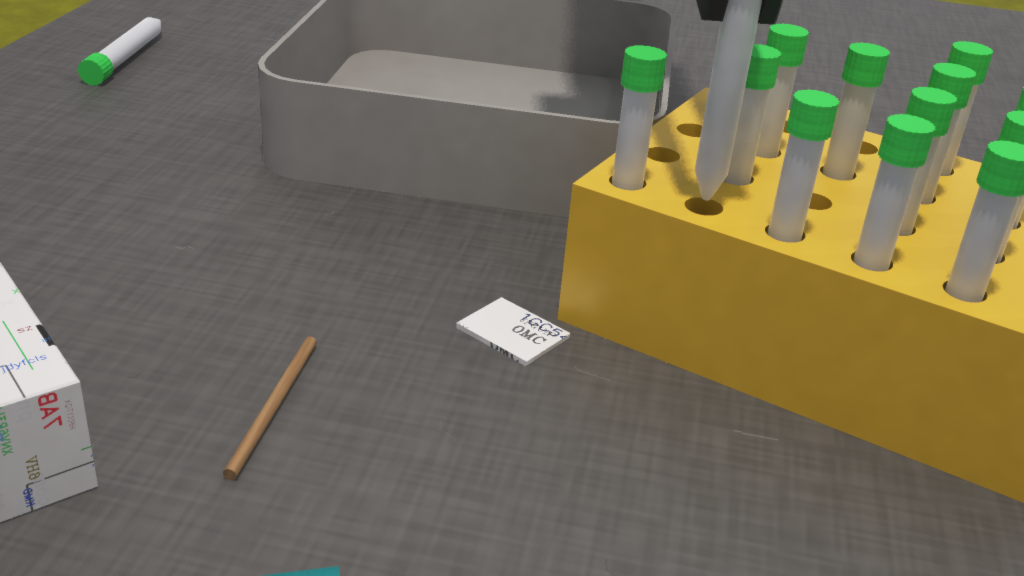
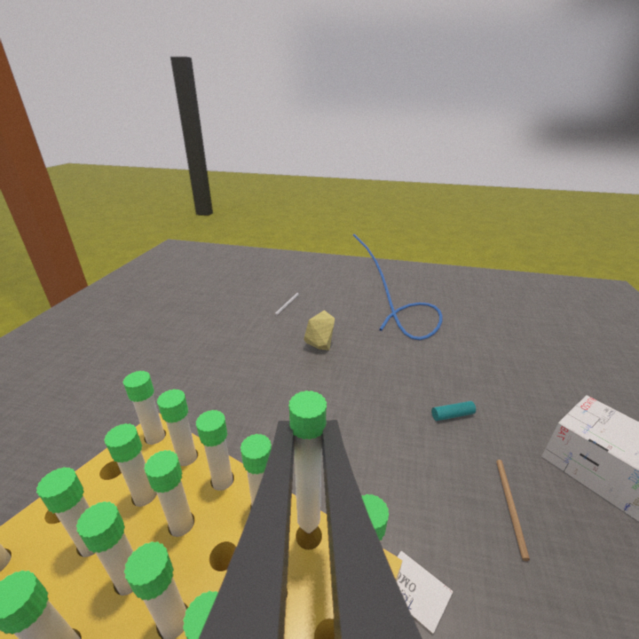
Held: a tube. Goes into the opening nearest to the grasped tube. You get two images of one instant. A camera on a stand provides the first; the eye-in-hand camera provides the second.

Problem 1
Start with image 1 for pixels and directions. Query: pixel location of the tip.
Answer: (706, 198)
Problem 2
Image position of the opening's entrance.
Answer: (703, 206)
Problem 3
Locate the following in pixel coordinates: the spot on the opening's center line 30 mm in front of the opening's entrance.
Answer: (719, 120)
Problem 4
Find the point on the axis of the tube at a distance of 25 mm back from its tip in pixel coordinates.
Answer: (719, 127)
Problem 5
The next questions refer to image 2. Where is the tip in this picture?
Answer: (308, 530)
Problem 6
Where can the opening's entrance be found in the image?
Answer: (308, 535)
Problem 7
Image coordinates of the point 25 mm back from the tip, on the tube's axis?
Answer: (308, 498)
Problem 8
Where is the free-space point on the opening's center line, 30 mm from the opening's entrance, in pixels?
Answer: (308, 497)
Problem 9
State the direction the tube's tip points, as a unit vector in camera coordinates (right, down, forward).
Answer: [-0.01, 0.85, 0.52]
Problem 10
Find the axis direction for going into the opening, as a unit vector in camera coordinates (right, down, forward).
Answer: [-0.01, 0.85, 0.52]
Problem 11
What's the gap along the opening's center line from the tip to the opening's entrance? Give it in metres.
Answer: 0.0033 m
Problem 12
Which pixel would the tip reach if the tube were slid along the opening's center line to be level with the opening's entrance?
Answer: (308, 534)
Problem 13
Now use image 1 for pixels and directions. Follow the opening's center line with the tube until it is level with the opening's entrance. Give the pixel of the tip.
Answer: (704, 207)
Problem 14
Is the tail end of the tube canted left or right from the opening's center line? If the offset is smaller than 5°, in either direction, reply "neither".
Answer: neither
